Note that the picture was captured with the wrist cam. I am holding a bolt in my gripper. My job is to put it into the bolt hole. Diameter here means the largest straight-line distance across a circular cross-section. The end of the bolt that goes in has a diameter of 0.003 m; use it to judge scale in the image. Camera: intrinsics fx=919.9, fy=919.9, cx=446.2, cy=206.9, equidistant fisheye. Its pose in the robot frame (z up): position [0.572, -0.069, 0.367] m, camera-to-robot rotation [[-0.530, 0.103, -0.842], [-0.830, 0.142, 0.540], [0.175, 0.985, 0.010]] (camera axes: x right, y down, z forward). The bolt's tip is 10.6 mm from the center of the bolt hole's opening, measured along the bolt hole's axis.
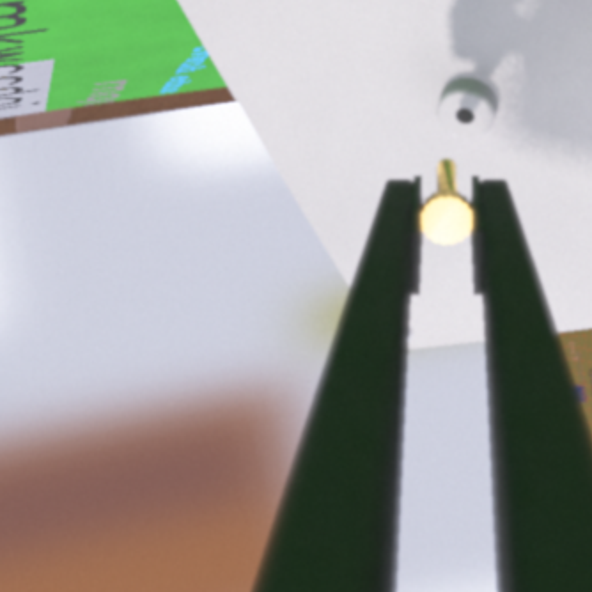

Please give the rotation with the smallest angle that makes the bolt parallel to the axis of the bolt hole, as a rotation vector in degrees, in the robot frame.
[-11, -8, 12]
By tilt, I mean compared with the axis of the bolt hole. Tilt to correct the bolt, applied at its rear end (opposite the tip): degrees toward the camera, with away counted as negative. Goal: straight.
-17°
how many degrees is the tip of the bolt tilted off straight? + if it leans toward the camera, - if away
-17°
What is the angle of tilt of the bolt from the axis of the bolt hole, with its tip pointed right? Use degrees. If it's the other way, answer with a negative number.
-7
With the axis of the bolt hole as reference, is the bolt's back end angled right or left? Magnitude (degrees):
Right, 7°
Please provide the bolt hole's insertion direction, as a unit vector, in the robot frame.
[-0.78, 0.14, -0.61]
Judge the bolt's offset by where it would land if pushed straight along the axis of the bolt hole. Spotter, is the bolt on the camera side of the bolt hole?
No
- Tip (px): (446, 166)
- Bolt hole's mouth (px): (464, 116)
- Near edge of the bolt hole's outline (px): (467, 108)
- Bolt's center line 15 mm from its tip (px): (446, 211)
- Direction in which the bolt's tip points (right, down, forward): [0.00, -0.45, 0.89]
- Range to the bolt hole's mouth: 14.8 cm
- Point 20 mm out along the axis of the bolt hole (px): (440, 197)
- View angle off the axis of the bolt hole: 37°
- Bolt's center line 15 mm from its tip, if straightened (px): (426, 232)
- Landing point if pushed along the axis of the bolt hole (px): (459, 125)
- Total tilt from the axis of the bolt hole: 19°
